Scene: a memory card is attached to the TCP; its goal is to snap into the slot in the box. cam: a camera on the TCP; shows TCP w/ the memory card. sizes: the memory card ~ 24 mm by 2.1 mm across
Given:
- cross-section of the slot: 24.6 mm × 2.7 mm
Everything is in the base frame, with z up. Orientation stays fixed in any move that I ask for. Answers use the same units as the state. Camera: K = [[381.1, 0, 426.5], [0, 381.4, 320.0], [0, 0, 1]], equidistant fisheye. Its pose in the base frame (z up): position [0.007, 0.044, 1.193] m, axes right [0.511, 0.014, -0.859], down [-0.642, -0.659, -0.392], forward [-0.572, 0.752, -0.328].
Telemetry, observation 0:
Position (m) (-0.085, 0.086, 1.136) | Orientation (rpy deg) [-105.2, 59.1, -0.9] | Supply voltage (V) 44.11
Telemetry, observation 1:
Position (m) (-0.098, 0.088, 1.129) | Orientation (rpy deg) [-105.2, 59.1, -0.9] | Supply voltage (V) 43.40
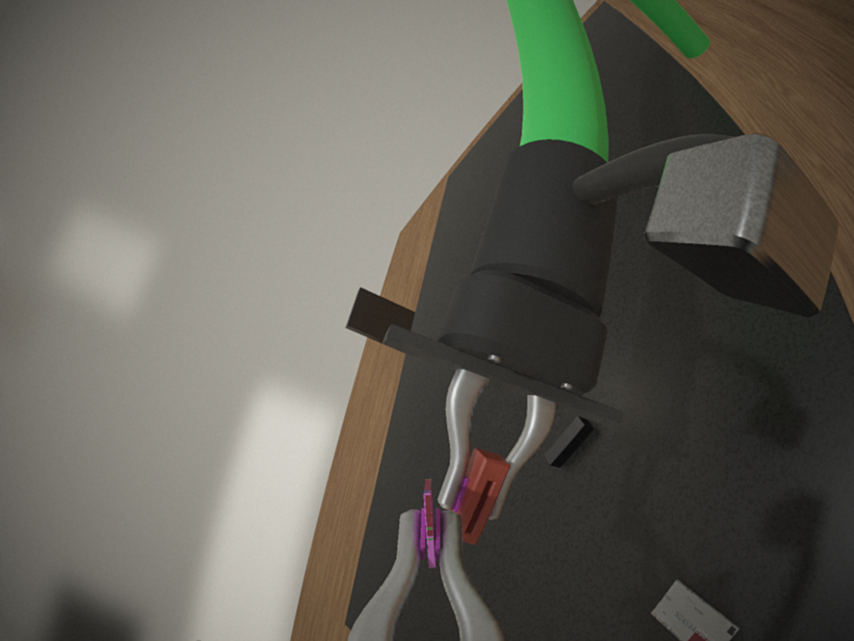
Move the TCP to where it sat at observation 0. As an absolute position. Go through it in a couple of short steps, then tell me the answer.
Now at (-0.098, 0.088, 1.129)
Move by (0.013, -0.002, 0.007)
x: -0.098 + 0.013 = -0.085
y: 0.088 - 0.002 = 0.086
z: 1.129 + 0.007 = 1.136
=> (-0.085, 0.086, 1.136)
